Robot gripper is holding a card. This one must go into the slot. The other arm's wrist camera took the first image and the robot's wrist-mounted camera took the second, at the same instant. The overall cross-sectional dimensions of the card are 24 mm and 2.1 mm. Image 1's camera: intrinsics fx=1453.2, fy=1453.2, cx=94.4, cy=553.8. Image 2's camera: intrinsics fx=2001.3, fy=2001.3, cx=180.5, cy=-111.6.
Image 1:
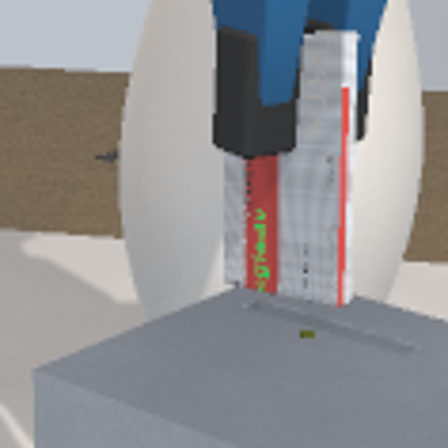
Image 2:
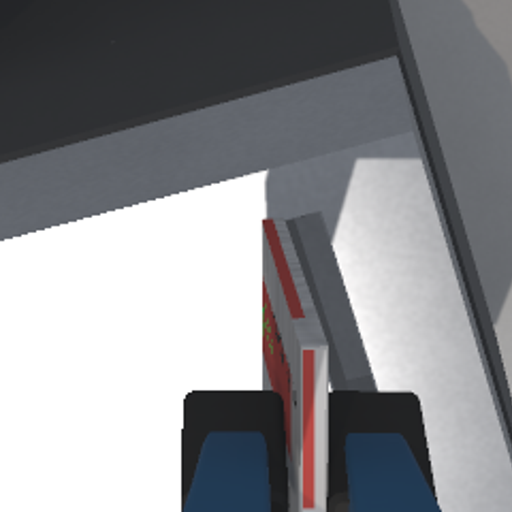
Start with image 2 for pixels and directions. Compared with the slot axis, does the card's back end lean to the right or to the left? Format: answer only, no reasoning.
Right
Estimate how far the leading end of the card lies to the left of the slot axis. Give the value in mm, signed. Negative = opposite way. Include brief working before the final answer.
Leading end at [272, 344], slot at [337, 336]
Gap along the axis ≈ 4.9 mm
Pushed straight in, it lands at [271, 317]
Its miss has a component of 64.7 px to the left
Scale that way ≈ 10.68 px/mm
Offset = 64.7 / 10.68 = 6.1 mm
Answer: 6.1
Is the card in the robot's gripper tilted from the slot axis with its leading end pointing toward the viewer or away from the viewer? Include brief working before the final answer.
If it were straight, the card would be seen about 31° from end-on
It's seen about 22° from end-on
Its back end leans 31 - 22 = 9° toward the viewer, so its leading end points away from the viewer
Answer: Away
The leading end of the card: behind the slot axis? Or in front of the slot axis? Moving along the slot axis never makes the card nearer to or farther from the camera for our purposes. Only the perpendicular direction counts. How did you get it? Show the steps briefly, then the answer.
Image 2: leading end at [272, 344], slot at [337, 336]
Image 1: leading end at [284, 294], slot at [328, 325]
Let g be the gap along the axis, d the offset away from image 2's camera, and s the offset to the right in image 2
s ≈ -6.1 mm
In image 2 it looks 0.2 mm out along the axis: 0.52 g + 0.86 d + 0.03 s = 0.2
In image 1 it looks 3.7 mm out along the axis: 0.93 g - 0.25 d + 0.25 s = 3.7
Solving: g = 4.9 mm, d = -2.5 mm
Answer: In front
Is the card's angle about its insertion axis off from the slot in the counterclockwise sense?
No.
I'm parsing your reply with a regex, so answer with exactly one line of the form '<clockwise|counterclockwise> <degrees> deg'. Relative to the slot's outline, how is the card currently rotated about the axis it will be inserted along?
clockwise 17 deg
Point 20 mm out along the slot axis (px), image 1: [341, 176]
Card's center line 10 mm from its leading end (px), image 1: [285, 216]
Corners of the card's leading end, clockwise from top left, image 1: [224, 284], [237, 282], [350, 305], [336, 307]
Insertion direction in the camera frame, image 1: [0.00, 0.86, 0.50]
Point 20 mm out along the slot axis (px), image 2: [351, 461]
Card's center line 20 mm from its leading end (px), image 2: [296, 434]
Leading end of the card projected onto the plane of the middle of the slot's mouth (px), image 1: [281, 329]
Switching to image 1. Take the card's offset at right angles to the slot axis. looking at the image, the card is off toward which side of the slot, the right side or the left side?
the left side
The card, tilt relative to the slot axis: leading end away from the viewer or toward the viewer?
Toward
